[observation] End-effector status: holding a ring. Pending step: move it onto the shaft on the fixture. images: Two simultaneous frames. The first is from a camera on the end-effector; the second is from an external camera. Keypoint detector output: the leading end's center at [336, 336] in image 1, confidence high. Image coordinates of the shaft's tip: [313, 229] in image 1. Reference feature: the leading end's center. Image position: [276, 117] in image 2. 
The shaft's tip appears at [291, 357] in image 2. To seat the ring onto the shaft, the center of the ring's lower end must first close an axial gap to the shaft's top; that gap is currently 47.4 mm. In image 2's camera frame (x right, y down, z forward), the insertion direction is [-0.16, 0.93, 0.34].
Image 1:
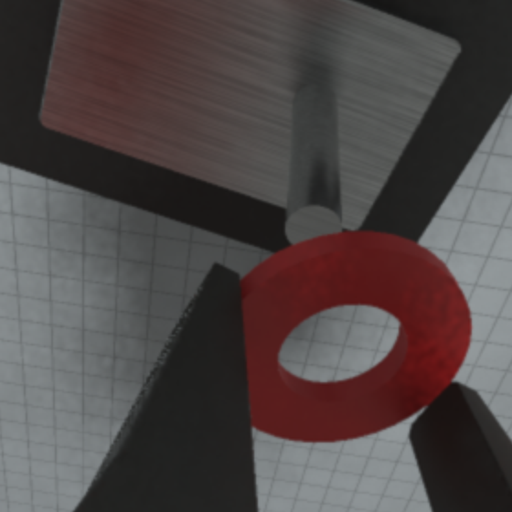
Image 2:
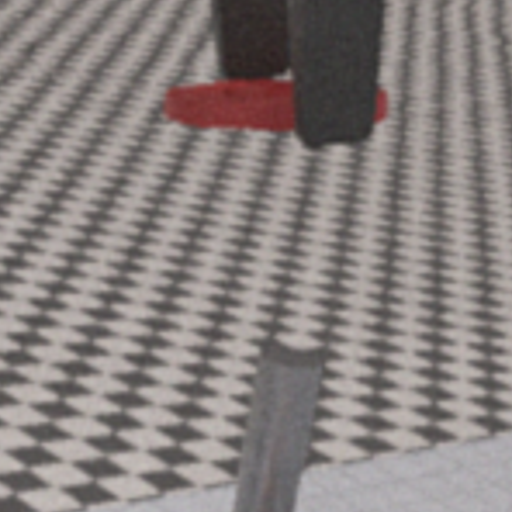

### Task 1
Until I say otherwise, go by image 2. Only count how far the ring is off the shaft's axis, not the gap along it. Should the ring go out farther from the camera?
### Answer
Yes
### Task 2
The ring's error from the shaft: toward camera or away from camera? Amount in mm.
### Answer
Toward camera, 8.0 mm.
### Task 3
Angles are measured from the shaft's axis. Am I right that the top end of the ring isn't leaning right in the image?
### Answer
Yes
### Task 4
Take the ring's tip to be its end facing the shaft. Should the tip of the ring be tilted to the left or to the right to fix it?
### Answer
The tip should be tilted to the left.
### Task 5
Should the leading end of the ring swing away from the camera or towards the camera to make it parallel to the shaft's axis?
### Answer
away
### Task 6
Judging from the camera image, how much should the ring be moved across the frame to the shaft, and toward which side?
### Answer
10.3 mm toward the right
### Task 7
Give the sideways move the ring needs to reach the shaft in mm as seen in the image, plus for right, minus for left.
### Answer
+10.3 mm
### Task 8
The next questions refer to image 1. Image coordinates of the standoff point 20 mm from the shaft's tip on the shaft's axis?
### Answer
[313, 288]
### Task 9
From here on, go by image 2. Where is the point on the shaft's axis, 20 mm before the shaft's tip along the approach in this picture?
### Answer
[308, 258]
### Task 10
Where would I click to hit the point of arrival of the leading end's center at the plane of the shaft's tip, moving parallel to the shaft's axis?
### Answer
[235, 361]
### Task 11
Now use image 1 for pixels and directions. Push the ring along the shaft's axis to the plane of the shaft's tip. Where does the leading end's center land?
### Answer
[332, 179]
